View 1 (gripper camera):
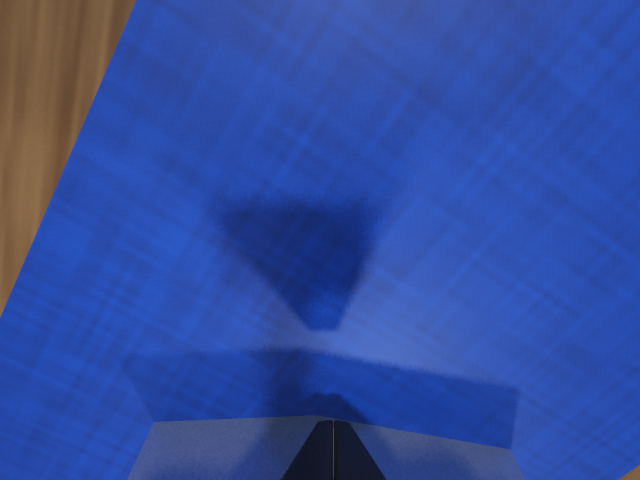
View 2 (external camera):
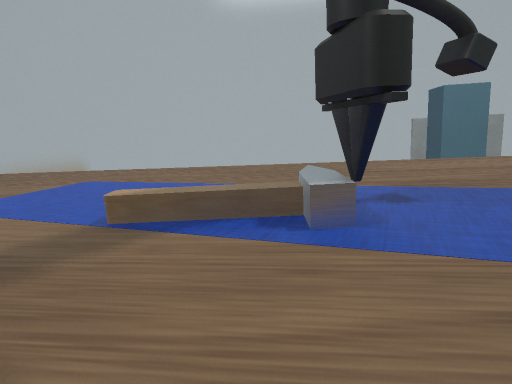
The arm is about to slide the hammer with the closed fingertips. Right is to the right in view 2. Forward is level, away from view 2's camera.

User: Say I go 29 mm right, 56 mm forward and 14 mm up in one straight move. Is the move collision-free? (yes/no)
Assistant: yes
